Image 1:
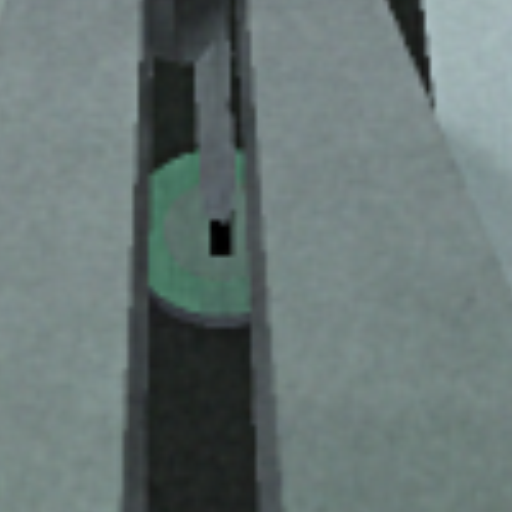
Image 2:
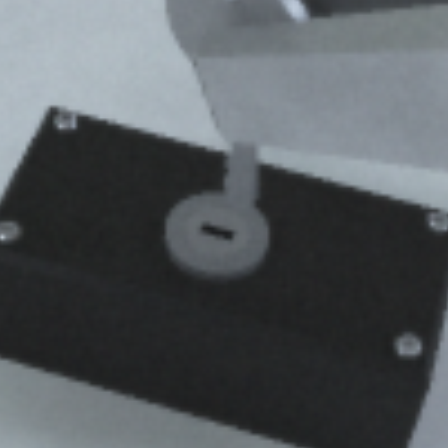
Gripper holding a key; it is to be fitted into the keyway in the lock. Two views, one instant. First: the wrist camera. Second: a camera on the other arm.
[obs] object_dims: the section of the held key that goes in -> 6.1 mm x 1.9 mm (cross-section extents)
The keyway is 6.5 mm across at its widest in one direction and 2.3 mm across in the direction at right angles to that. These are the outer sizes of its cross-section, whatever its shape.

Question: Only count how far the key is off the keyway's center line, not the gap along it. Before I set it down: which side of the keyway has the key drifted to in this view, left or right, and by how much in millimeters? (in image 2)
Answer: Right, 3.6 millimeters

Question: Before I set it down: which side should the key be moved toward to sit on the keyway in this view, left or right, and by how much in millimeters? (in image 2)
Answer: Left, 3.6 millimeters

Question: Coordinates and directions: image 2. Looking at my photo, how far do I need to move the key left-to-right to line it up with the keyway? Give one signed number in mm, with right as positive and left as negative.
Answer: -3.6 mm

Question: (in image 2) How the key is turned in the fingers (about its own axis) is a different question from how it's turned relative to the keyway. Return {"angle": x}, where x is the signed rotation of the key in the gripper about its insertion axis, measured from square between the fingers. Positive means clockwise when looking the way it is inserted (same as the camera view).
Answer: {"angle": 17.7}

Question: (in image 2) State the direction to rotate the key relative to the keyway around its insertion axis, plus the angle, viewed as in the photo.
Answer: counterclockwise, 17.6°

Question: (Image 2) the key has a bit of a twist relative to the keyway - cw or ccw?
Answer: cw

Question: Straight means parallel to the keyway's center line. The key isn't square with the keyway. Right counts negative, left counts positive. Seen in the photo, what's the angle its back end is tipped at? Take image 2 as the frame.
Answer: 5.5°
